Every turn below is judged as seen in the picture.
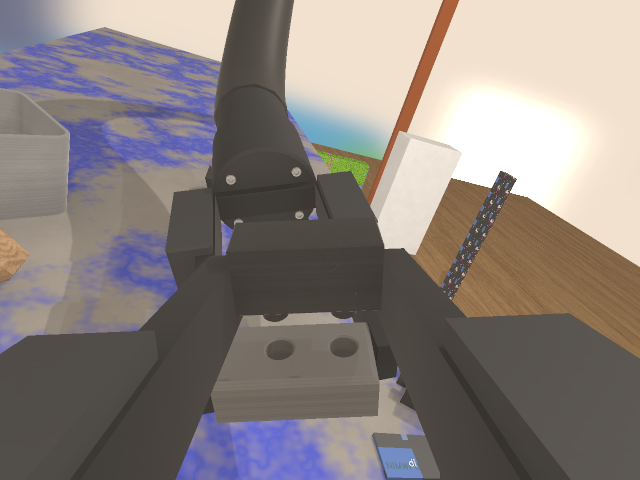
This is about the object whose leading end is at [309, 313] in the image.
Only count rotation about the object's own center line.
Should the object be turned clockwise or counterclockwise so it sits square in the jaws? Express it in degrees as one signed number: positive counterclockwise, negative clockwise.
0
